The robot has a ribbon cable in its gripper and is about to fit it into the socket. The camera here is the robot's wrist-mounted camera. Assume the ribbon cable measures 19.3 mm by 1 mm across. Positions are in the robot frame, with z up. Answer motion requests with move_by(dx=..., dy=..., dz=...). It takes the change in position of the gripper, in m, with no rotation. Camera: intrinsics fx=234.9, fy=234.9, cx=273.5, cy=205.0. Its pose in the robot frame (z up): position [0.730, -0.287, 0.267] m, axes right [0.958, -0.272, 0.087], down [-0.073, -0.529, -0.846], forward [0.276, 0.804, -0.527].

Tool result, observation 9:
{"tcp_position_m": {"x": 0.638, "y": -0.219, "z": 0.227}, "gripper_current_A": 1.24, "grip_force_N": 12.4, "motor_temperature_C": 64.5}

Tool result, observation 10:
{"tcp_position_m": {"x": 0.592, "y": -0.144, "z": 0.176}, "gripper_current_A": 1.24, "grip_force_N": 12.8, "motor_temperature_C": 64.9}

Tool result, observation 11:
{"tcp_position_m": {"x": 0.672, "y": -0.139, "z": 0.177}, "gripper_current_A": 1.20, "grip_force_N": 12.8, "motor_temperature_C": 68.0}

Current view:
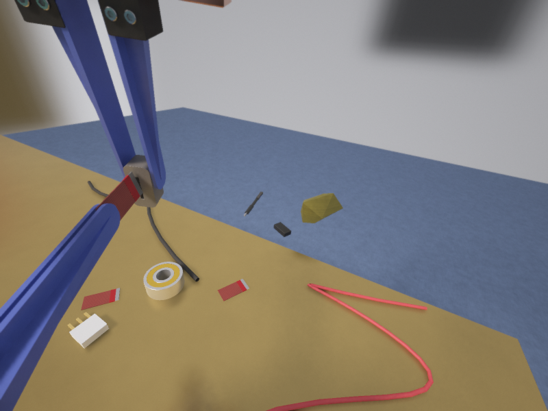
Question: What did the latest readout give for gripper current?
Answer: 1.20 A
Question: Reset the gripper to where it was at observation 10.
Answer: move_by(dx=-0.080, dy=-0.005, dz=-0.001)
